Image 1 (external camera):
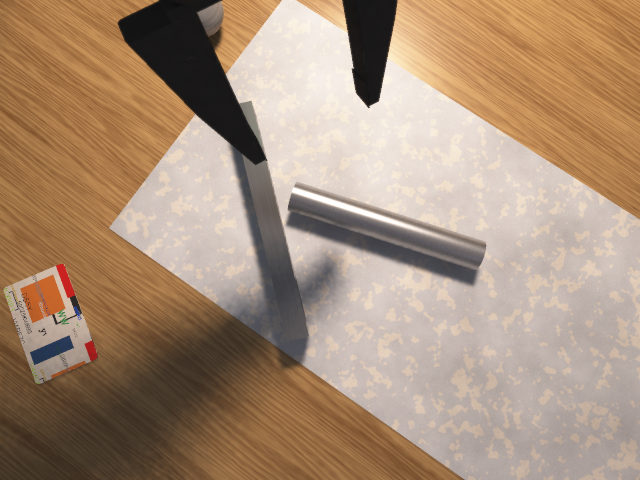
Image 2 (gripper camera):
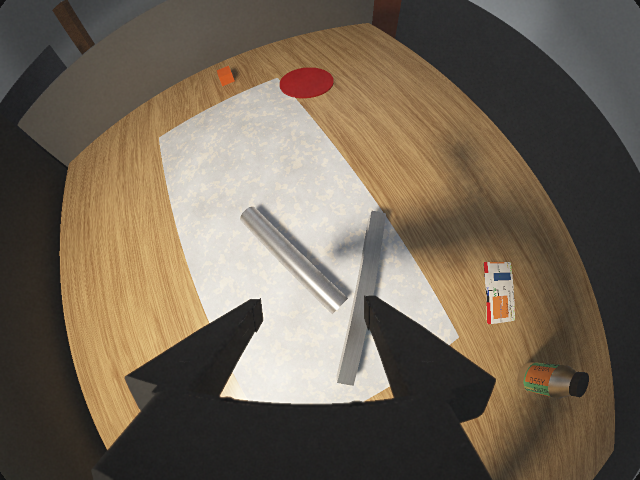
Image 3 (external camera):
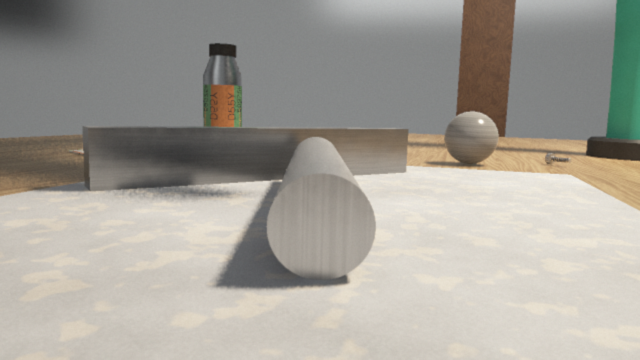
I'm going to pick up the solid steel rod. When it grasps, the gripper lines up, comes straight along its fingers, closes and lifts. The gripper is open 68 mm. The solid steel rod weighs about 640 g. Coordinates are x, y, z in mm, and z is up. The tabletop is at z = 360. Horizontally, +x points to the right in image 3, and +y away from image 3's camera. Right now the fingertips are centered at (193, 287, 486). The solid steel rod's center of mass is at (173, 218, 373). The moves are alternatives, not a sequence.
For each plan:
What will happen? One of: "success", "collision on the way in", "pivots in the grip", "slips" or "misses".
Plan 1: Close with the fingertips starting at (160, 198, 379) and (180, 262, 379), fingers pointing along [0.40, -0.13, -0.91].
collision on the way in
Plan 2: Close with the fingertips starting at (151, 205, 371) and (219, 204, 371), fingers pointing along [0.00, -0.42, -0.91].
success
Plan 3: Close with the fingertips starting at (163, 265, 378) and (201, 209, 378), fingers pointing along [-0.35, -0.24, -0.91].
collision on the way in
